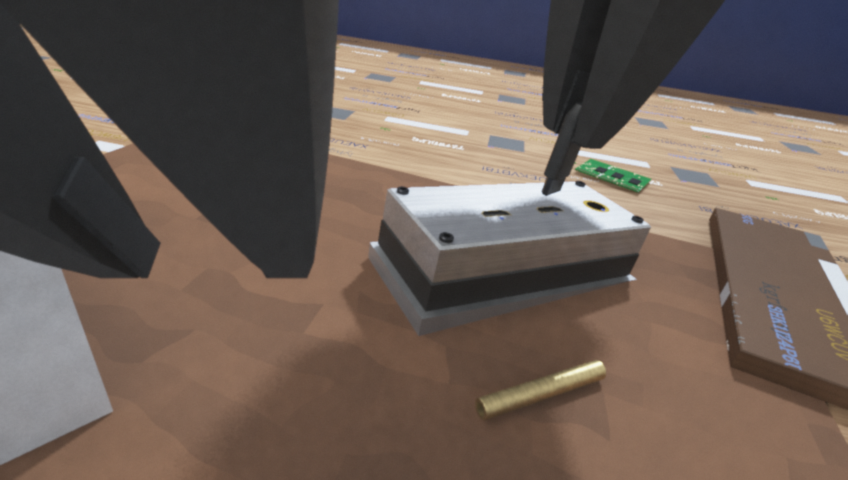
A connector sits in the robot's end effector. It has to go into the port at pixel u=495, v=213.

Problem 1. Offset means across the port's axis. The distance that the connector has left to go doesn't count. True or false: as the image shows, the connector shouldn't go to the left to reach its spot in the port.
False
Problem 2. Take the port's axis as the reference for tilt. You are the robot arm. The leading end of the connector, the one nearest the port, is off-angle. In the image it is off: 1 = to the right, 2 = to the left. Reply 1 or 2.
2
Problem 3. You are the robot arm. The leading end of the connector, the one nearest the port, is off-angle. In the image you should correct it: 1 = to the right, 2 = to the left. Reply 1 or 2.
1
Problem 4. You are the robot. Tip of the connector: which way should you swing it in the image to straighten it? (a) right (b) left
a
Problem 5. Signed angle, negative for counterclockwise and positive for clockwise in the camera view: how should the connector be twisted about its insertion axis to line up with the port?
19°
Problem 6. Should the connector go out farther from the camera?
No
